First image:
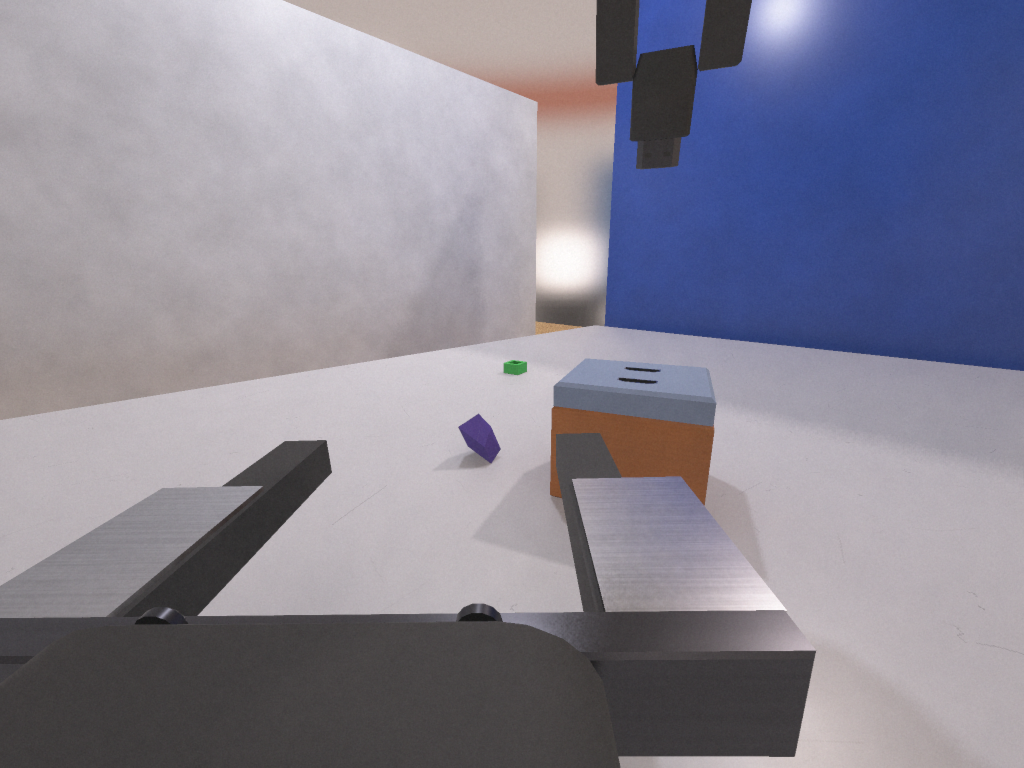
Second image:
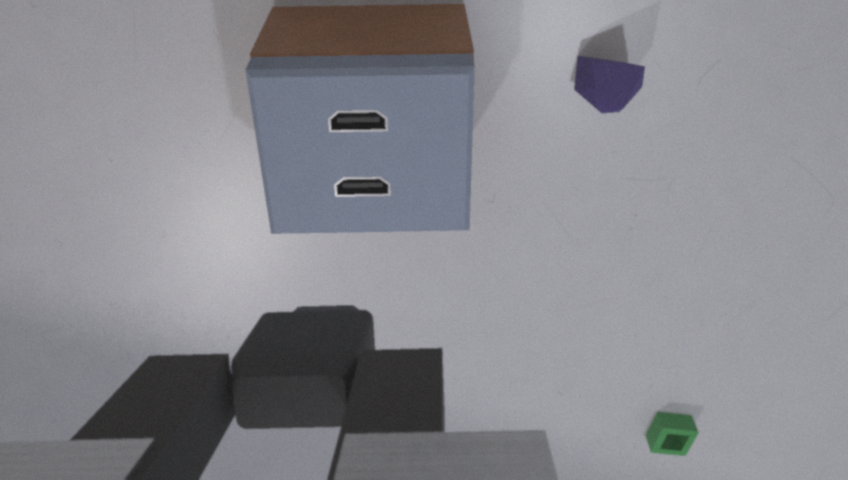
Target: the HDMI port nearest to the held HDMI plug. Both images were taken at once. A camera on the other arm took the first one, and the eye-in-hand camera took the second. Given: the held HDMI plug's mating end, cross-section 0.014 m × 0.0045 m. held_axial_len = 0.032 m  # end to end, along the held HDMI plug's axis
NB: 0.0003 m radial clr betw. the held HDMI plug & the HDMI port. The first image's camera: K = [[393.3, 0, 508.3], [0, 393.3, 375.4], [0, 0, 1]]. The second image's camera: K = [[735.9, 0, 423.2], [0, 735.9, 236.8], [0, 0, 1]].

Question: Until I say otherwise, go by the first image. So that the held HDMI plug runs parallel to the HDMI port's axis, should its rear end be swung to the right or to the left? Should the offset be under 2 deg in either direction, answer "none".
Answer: none
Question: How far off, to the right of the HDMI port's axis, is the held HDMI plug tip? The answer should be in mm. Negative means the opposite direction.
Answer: 1.2
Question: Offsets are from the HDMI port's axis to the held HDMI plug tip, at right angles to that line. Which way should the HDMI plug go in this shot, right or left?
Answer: It should go left.
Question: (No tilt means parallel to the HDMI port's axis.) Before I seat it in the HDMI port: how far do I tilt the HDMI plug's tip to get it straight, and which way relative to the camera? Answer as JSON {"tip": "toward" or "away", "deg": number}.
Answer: {"tip": "toward", "deg": 20}
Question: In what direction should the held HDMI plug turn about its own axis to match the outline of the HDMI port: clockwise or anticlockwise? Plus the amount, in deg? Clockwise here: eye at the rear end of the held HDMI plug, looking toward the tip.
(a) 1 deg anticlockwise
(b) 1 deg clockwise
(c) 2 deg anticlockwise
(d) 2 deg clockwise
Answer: d
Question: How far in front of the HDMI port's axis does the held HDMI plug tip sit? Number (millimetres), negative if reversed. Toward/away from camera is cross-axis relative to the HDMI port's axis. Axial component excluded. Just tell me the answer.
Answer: 0.1
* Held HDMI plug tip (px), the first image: [656, 167]
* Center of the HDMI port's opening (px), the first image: [637, 380]
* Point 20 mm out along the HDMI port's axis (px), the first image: [640, 331]
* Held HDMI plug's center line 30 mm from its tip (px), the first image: [666, 59]
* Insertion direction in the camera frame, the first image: [0.01, 0.97, 0.25]
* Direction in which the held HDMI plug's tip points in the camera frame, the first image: [0.11, 0.82, 0.56]
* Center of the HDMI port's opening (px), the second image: [357, 121]
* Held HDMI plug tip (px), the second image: [326, 316]
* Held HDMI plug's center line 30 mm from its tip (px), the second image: [293, 394]
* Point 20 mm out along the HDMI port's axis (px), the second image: [353, 157]
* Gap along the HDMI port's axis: 78.5 mm
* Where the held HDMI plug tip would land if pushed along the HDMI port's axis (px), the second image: [353, 121]
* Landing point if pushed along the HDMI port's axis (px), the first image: [640, 381]
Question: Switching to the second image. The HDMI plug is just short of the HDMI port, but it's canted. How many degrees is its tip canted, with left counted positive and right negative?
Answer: -6°
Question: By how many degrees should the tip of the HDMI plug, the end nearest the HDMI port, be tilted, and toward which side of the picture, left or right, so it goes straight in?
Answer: 6° to the left
